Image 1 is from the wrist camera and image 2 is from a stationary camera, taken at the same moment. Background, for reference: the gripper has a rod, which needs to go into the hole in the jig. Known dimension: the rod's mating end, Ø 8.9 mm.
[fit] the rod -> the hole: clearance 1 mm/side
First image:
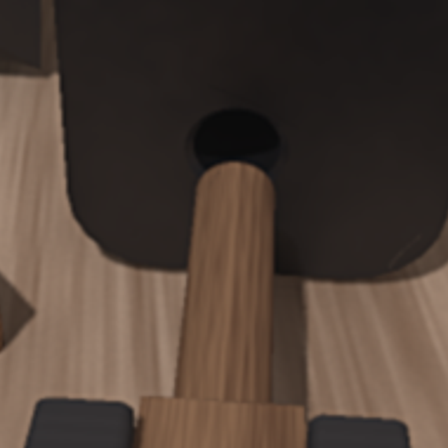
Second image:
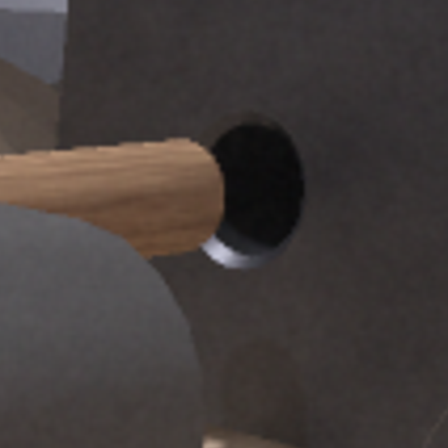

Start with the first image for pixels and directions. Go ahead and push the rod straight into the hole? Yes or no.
Yes. It's lined up and straight, so slide it straight in.
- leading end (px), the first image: [235, 193]
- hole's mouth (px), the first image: [236, 151]
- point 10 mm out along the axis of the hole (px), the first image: [233, 203]
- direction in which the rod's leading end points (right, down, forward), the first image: [0.04, -0.56, 0.83]
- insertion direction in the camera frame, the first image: [0.04, -0.56, 0.83]
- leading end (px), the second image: [181, 196]
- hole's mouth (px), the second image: [243, 191]
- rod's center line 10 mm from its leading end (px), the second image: [100, 205]
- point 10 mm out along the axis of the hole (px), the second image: [167, 199]
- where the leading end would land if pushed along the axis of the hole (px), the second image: [245, 189]
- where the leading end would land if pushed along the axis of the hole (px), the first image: [238, 150]
